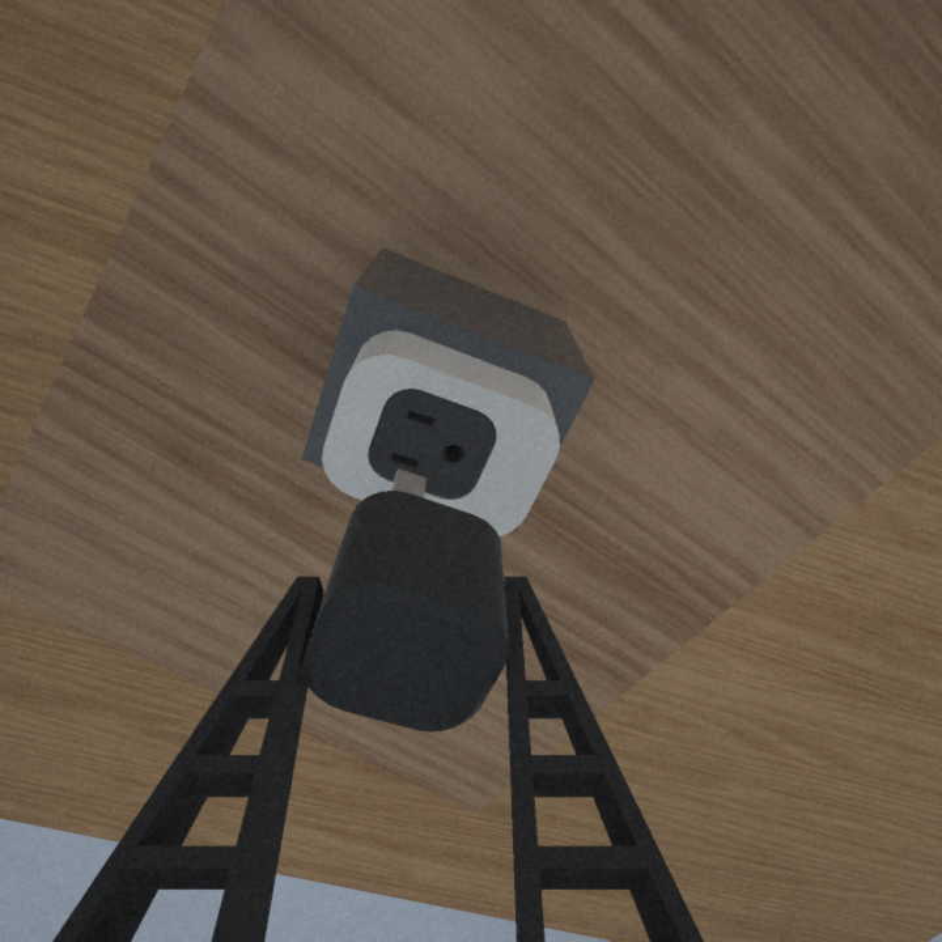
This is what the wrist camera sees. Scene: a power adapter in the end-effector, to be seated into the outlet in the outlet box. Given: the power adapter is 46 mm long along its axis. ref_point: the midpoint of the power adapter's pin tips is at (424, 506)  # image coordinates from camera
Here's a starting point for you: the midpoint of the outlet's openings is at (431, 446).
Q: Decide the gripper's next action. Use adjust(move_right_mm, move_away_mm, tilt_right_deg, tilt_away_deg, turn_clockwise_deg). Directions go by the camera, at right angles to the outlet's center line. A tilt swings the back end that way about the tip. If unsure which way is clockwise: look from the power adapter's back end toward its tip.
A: adjust(0.1, -0.3, 0, 0, 0)

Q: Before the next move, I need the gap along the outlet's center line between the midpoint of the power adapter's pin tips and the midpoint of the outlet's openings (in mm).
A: 28.4 mm

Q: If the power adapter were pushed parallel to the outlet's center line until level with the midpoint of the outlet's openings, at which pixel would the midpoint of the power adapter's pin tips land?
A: (431, 447)

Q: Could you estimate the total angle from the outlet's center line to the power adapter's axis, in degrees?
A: 0 degrees
